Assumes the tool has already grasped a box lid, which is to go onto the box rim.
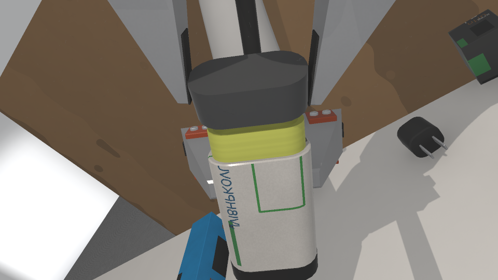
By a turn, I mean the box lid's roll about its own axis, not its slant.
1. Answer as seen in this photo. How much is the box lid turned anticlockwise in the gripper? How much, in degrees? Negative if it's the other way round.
2
